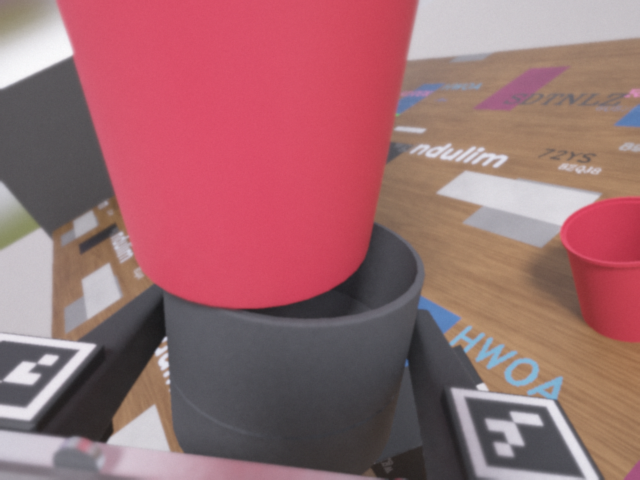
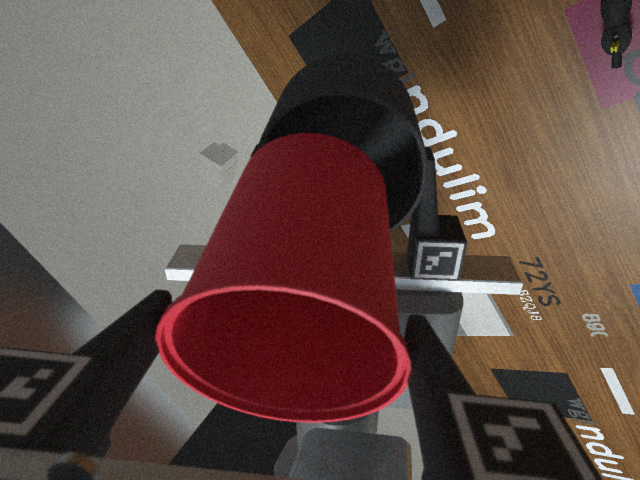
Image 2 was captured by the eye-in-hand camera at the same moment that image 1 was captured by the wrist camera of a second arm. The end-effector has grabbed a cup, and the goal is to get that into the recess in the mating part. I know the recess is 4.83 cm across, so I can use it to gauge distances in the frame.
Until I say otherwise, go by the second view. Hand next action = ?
Swing the cup's back end 9° toward the camera, pivoting on its leading end. Shift the cup 7.1 mm right and 5.2 mm toward the camera. Then push it straight in.

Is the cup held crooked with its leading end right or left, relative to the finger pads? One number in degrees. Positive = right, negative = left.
1
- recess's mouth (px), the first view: [296, 248]
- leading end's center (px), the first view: [255, 230]
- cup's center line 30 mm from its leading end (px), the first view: [248, 61]
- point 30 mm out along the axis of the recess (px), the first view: [308, 92]
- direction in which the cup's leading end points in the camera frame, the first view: [-0.05, 0.83, 0.56]
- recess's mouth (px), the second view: [339, 176]
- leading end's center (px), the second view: [313, 197]
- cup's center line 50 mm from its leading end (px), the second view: [286, 344]
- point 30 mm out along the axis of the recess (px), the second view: [335, 234]
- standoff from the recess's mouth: 4.9 mm
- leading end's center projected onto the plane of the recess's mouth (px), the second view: [314, 189]
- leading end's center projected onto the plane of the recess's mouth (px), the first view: [254, 253]
